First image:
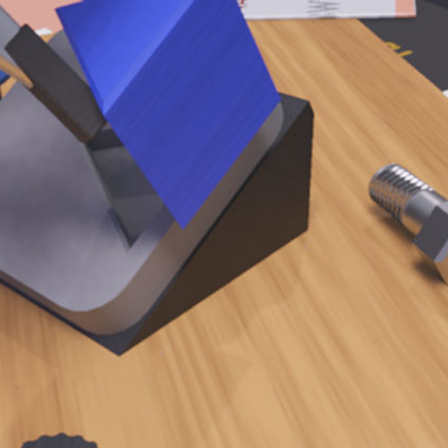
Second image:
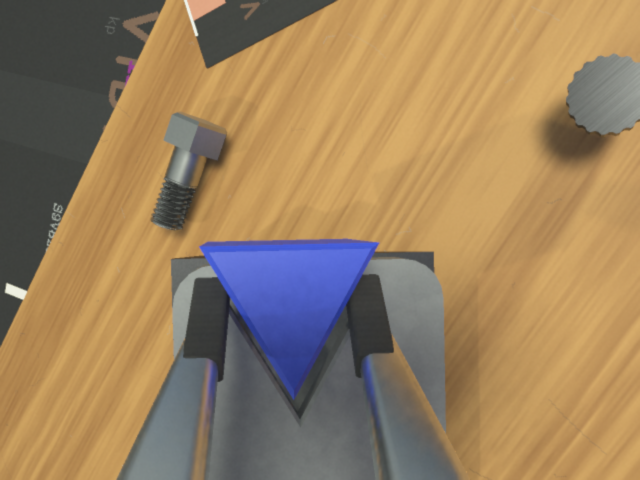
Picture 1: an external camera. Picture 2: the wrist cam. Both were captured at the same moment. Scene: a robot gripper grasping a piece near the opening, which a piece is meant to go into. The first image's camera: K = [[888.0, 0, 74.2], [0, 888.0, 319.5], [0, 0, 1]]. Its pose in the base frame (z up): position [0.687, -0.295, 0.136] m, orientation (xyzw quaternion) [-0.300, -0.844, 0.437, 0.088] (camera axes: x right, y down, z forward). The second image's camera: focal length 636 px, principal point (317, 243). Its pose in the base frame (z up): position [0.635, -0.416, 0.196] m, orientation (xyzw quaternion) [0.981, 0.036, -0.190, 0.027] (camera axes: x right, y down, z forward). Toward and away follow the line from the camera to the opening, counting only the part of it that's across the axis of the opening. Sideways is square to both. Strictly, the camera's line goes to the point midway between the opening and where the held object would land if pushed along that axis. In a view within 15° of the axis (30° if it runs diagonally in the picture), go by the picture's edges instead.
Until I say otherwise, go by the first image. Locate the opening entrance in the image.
(145, 158)
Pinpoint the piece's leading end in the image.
(198, 153)
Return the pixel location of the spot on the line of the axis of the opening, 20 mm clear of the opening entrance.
(110, 107)
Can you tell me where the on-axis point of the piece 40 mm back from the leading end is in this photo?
(127, 34)
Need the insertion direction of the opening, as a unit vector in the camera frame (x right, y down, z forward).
[0.46, 0.46, 0.76]
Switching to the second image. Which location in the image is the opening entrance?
(298, 330)
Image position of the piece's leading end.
(278, 279)
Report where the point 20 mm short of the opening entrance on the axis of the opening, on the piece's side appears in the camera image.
(305, 344)
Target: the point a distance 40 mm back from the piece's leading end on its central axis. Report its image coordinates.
(291, 295)
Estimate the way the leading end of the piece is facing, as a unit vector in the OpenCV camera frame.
[-0.13, -0.03, 0.99]
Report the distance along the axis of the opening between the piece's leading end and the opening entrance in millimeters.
2 mm
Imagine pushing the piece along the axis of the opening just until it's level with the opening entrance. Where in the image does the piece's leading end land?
(278, 279)
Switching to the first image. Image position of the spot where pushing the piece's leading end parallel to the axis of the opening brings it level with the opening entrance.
(202, 159)
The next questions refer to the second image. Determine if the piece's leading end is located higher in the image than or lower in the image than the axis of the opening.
higher
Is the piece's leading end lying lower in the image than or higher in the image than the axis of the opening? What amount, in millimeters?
higher, 15 mm
